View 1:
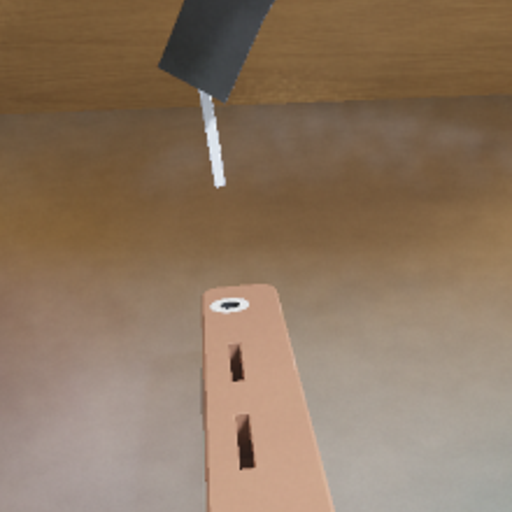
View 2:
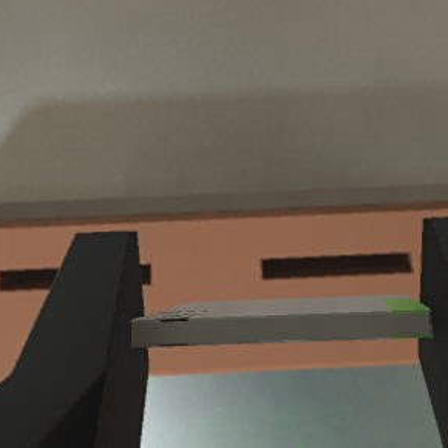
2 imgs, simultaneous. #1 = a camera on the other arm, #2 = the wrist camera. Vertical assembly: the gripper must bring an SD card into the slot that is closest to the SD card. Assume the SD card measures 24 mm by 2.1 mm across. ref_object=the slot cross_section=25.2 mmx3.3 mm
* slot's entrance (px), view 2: (337, 265)
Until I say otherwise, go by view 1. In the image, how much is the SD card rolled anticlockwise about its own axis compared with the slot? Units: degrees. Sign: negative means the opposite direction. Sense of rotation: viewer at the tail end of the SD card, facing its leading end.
0.0
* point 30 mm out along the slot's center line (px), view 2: (357, 282)
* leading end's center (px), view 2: (299, 308)
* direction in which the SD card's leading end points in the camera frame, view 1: [0.12, 0.80, 0.59]
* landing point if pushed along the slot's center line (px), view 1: (238, 375)
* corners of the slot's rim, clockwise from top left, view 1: (228, 343), (239, 342), (244, 380), (231, 381)
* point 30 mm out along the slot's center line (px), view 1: (225, 255)
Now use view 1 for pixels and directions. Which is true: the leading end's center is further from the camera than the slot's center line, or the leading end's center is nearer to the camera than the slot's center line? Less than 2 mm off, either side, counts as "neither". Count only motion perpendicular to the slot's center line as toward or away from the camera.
nearer
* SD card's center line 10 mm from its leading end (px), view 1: (211, 126)
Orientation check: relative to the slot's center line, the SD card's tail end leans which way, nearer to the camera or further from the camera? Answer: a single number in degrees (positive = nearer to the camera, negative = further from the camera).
5.7
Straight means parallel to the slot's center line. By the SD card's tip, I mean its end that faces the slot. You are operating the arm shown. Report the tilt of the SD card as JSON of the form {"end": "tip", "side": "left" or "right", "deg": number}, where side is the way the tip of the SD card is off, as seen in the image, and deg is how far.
{"end": "tip", "side": "right", "deg": 4.0}
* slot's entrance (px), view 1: (235, 361)
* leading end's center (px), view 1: (218, 170)
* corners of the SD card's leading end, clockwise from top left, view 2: (192, 302), (406, 294), (408, 313), (192, 321)
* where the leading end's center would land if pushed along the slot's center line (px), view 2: (282, 269)
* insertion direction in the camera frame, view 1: [0.06, 0.86, 0.51]
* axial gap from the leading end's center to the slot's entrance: 53 mm
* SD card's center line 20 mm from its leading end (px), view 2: (288, 319)
